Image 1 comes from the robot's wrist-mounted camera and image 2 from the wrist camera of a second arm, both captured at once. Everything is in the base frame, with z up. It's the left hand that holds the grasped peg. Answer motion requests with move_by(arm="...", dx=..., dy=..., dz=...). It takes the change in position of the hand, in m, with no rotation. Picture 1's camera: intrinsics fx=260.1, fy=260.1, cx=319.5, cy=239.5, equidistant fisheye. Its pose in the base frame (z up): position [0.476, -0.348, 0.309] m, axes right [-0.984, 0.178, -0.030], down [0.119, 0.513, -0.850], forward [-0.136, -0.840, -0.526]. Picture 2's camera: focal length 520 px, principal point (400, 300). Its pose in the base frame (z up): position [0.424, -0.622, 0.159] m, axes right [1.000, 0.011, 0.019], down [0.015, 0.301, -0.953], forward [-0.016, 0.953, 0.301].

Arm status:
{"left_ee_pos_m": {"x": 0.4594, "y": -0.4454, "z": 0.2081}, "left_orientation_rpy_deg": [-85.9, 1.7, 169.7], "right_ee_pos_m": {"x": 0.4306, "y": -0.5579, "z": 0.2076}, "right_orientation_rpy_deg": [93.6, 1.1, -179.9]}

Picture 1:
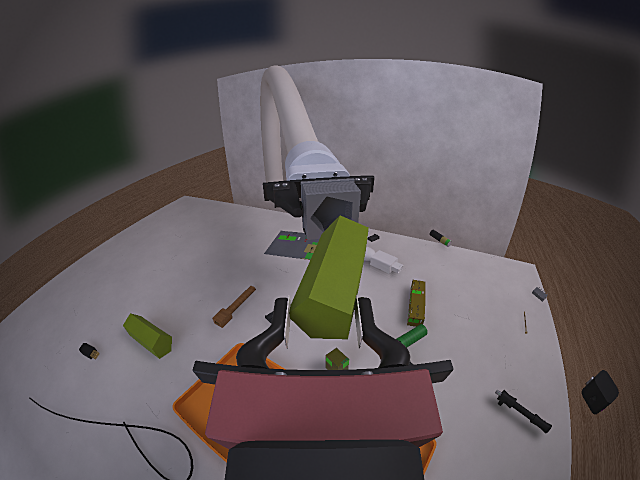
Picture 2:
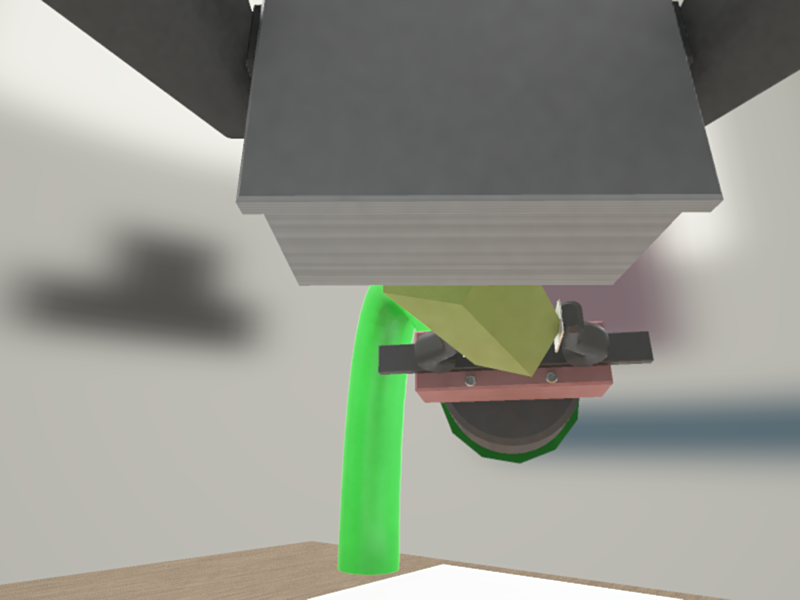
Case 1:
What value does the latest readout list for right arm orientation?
[93.6, 1.1, -179.9]
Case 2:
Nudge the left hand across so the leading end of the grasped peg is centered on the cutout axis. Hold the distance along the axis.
move_by(arm="left", dx=-0.0004, dy=-0.0005, dz=-0.0075)
